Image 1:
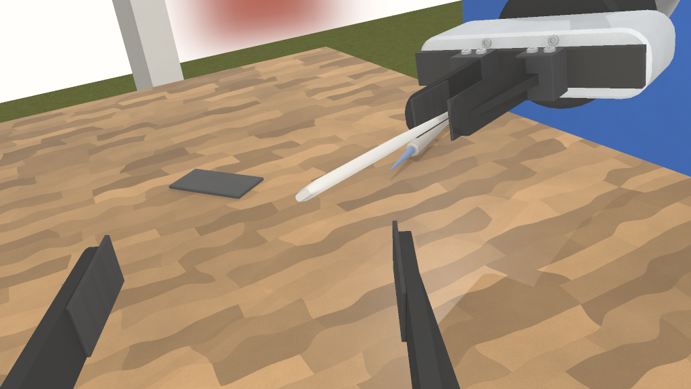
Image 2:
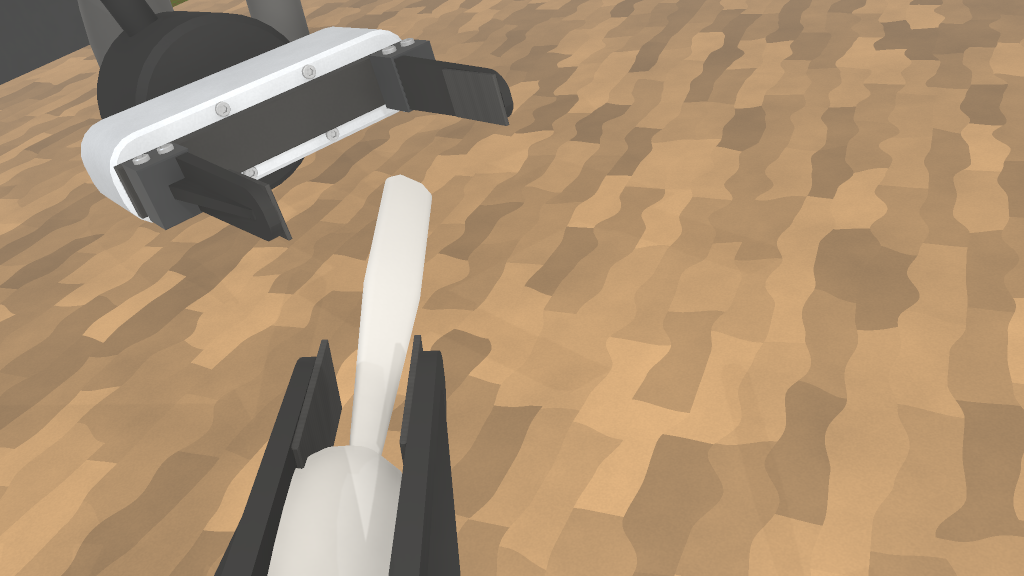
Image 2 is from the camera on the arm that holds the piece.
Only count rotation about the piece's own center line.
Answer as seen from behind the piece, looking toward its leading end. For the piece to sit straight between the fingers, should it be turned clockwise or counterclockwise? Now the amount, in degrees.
Counterclockwise, 30°
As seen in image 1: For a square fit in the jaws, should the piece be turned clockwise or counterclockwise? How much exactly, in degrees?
Clockwise, 30°
